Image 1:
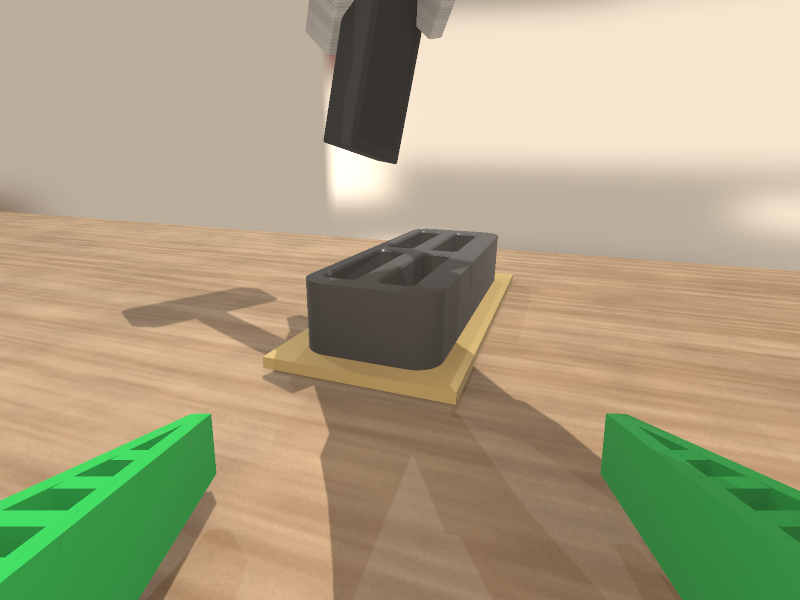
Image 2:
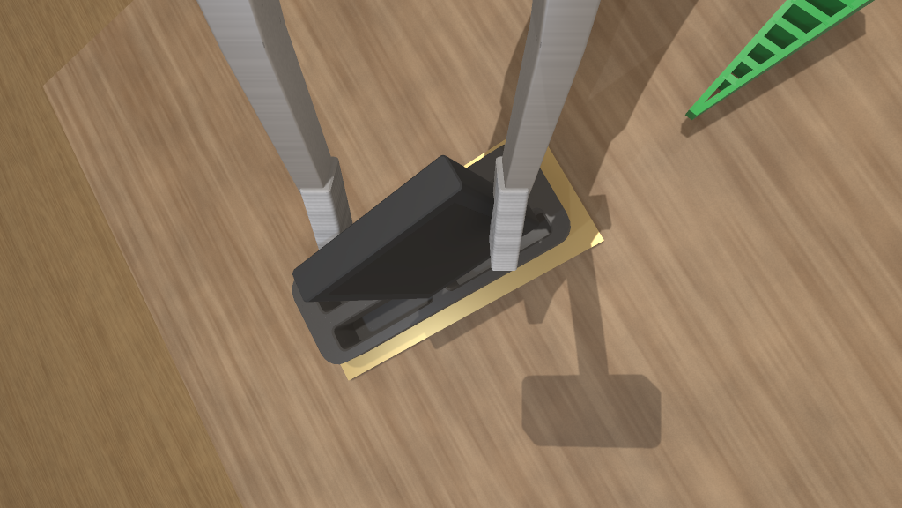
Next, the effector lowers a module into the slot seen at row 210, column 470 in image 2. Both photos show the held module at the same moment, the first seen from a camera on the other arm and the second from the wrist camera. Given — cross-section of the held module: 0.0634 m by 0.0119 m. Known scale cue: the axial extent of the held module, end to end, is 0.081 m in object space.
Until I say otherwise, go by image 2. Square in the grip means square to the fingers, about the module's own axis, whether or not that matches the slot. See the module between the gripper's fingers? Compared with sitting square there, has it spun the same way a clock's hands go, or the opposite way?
It has spun the opposite way to a clock's hands, by 30°.
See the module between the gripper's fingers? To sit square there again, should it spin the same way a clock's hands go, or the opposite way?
It should spin the same way as a clock's hands, by 30°.
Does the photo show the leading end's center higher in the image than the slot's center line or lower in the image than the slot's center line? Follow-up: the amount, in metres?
Lower, 0.023 m
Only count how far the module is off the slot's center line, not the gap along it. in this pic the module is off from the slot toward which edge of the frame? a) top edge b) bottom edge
b
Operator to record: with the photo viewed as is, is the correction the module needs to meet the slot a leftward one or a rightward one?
Leftward
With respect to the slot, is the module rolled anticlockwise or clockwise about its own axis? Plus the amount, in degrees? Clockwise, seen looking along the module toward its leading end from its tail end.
Anticlockwise, 2 degrees
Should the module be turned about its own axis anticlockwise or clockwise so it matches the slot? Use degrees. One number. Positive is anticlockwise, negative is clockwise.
-2
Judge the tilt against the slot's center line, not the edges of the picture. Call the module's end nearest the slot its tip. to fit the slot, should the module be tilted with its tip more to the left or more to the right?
left
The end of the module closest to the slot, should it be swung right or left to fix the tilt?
It should be swung left.
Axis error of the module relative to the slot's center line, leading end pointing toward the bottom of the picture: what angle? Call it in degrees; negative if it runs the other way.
4
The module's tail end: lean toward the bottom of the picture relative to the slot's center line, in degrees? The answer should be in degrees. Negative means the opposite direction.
-4
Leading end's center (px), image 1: [365, 154]
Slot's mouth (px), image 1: [418, 266]
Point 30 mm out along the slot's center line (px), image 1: [420, 202]
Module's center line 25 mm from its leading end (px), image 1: [374, 96]
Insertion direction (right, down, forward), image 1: [-0.02, 0.95, 0.30]
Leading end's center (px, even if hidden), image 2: [475, 252]
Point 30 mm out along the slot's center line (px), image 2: [456, 205]
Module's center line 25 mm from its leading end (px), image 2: [451, 248]
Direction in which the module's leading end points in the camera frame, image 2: [0.42, 0.06, 0.90]
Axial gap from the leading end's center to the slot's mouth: 0.050 m
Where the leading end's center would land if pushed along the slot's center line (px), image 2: [494, 252]
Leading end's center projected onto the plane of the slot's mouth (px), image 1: [365, 262]
